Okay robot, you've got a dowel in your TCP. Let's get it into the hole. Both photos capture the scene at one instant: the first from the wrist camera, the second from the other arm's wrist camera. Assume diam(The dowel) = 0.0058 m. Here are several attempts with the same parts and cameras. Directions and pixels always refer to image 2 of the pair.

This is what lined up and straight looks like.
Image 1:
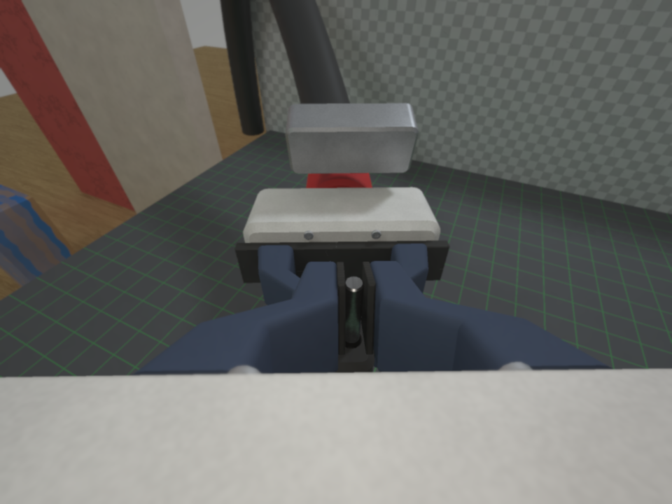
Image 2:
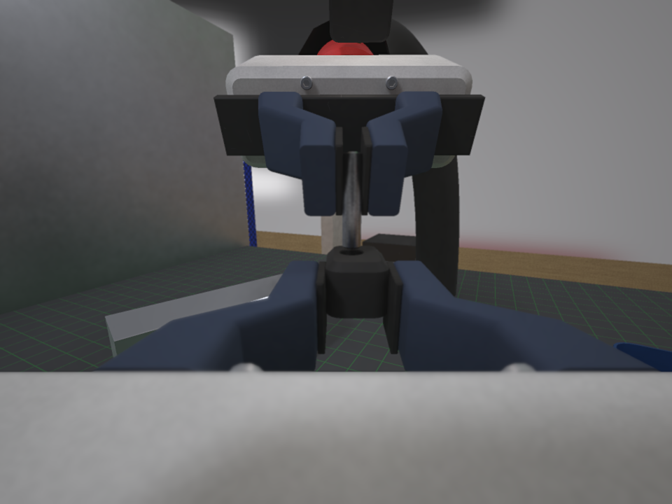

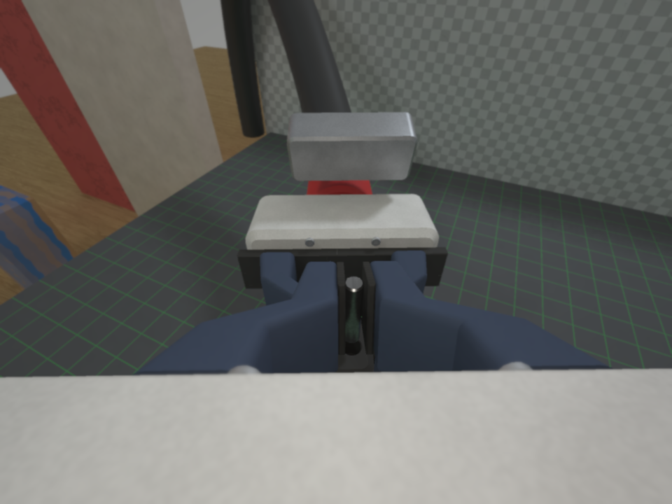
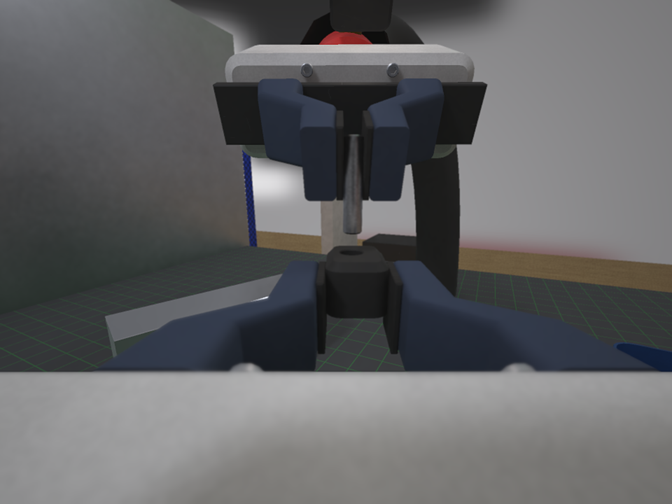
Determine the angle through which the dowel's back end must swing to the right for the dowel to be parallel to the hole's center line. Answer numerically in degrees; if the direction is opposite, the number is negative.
0
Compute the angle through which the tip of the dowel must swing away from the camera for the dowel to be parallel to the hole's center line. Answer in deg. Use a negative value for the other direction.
0
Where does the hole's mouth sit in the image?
[351, 252]
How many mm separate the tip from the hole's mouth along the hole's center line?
6 mm

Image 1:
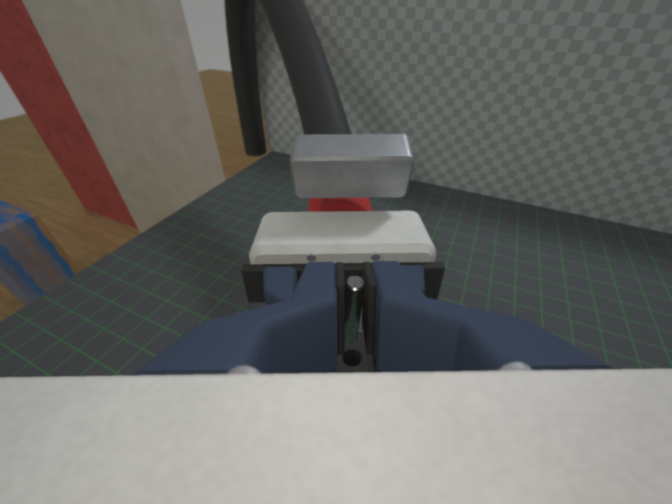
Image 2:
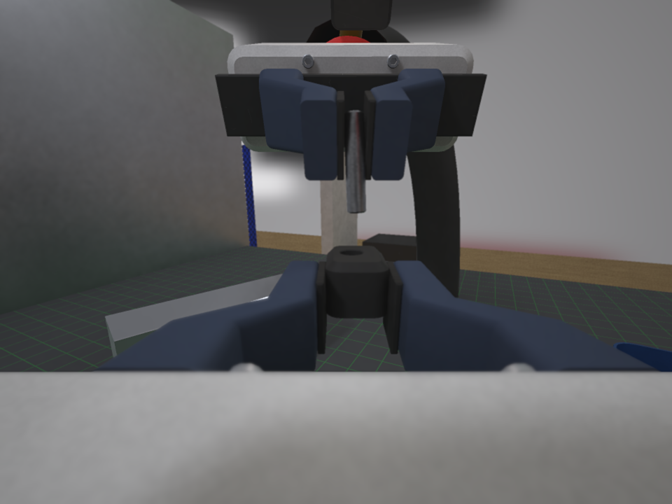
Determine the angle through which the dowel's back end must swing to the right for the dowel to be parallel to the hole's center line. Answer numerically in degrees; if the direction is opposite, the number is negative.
3
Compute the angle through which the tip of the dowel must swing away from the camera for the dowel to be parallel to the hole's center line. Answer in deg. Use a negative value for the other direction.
1
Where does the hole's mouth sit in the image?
[351, 252]
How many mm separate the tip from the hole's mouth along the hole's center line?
12 mm

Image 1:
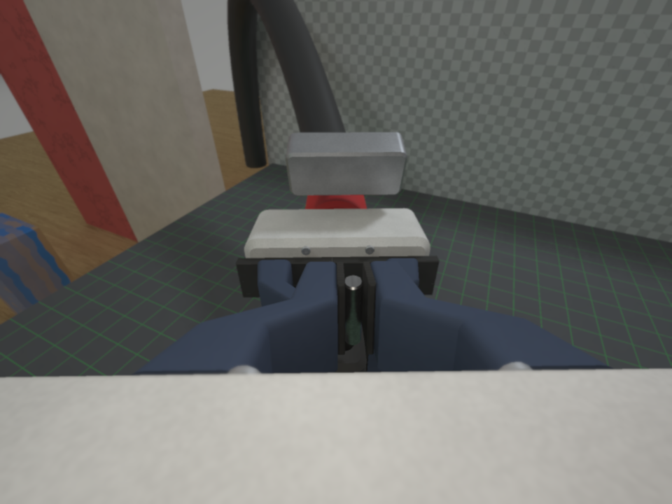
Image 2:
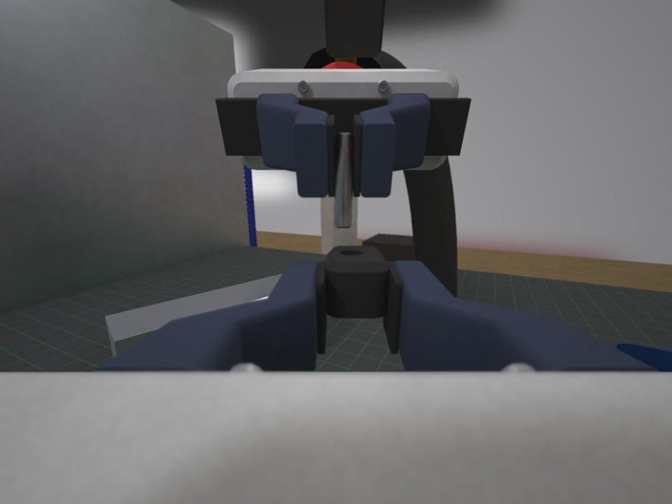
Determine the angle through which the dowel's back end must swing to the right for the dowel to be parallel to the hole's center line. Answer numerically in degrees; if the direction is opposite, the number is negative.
-1
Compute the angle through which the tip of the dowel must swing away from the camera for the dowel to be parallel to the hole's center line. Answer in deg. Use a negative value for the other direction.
3
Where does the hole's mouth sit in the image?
[351, 252]
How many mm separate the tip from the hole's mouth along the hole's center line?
7 mm

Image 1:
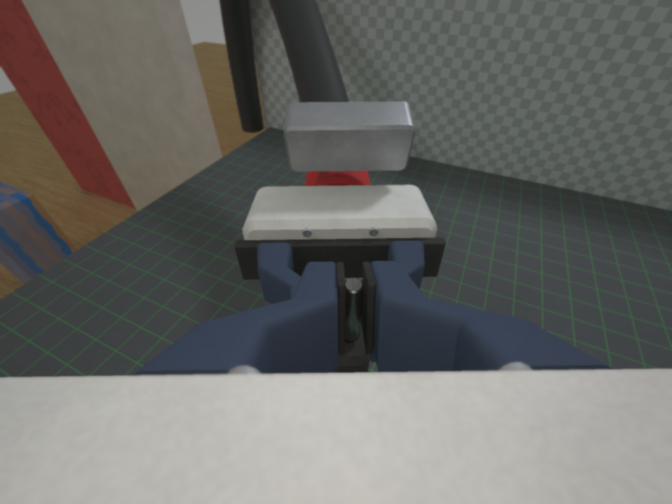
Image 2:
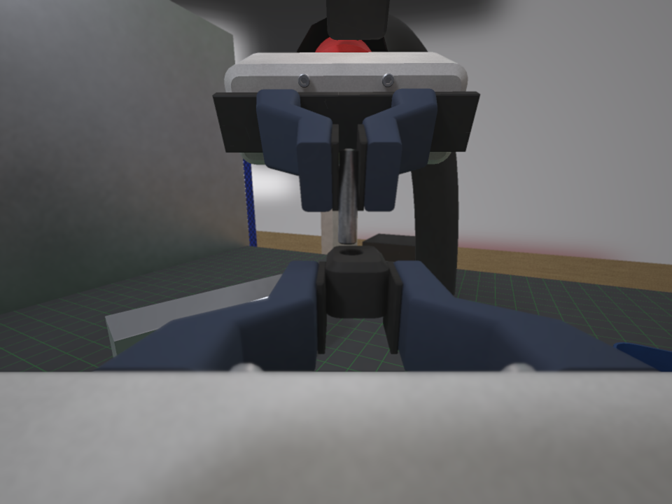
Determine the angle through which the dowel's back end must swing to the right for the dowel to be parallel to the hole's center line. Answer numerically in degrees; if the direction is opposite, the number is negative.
-1
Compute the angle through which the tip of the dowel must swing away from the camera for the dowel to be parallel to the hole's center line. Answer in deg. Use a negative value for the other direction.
2
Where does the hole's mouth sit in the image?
[351, 252]
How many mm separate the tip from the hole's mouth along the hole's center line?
2 mm

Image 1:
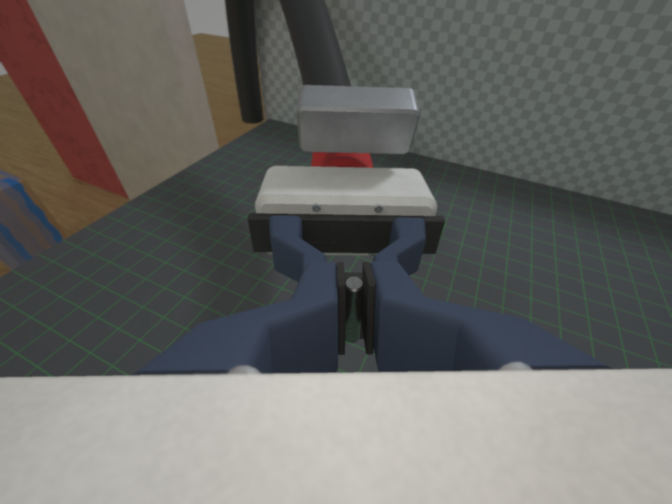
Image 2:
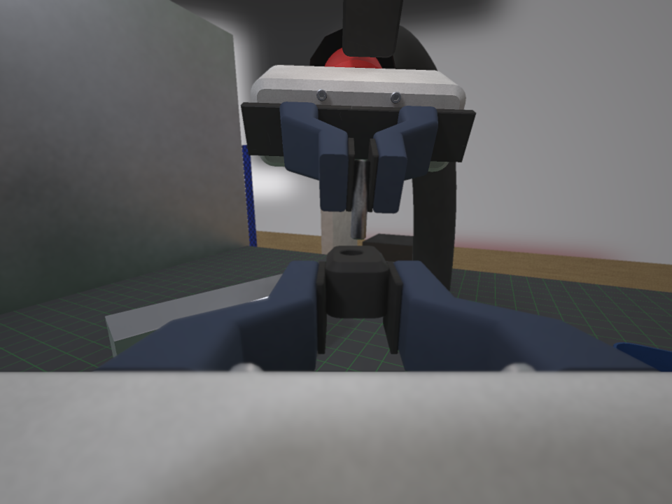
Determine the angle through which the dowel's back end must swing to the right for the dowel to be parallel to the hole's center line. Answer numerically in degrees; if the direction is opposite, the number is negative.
-2
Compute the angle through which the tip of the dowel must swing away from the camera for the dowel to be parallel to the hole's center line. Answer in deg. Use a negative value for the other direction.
-1
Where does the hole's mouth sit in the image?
[351, 252]
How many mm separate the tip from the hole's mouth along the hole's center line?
0 mm
